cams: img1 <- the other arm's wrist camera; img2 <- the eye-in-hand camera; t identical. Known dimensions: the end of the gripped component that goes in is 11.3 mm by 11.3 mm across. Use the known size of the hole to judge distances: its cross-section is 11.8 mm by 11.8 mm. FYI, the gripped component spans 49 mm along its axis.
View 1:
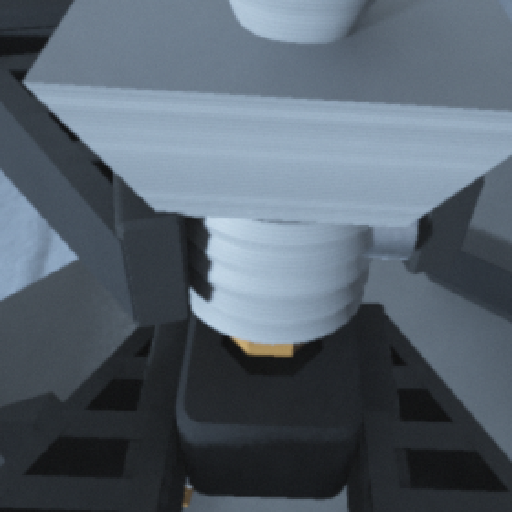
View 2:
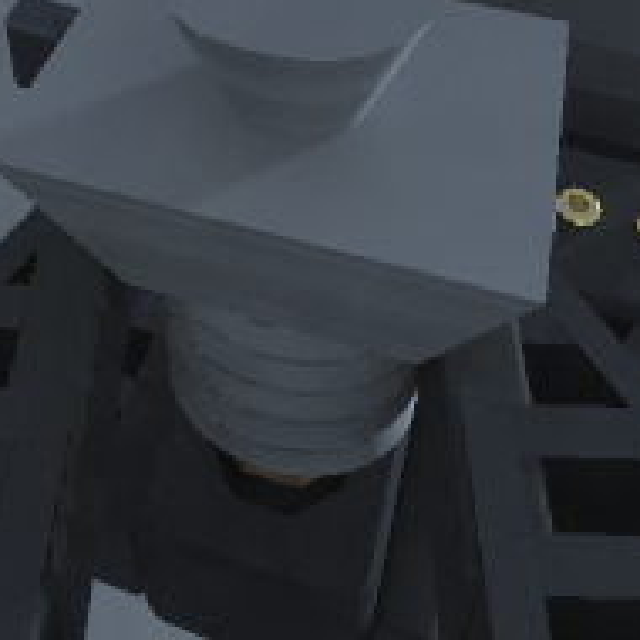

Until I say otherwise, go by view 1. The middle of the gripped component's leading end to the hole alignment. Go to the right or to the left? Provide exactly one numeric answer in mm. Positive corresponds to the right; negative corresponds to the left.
0.4
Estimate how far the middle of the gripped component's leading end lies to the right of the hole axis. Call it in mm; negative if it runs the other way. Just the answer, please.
-0.4
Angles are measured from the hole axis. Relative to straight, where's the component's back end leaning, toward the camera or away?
It's leaning toward the camera.
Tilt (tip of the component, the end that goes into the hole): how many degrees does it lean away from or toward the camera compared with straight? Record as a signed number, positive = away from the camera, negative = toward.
1.9°
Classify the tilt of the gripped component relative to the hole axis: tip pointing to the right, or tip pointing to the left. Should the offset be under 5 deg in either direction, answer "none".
none
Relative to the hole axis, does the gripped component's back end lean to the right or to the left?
Right
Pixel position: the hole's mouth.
[273, 328]
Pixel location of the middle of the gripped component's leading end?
[270, 311]
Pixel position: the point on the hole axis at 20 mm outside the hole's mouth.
[277, 208]
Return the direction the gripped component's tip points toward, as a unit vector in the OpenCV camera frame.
[-0.07, 0.78, 0.63]
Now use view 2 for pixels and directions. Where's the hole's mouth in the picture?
[283, 433]
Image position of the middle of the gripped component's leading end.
[290, 413]
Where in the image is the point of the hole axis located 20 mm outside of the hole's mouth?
[293, 301]
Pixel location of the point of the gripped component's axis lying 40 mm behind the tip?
[299, 63]
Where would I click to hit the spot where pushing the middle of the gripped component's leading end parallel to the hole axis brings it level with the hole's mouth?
[288, 433]
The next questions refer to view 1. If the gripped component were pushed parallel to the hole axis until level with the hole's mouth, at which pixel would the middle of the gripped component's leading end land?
[269, 329]
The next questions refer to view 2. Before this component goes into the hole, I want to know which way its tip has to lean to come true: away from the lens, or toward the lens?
Away from the lens
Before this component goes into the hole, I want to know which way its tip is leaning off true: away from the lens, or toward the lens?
Toward the lens
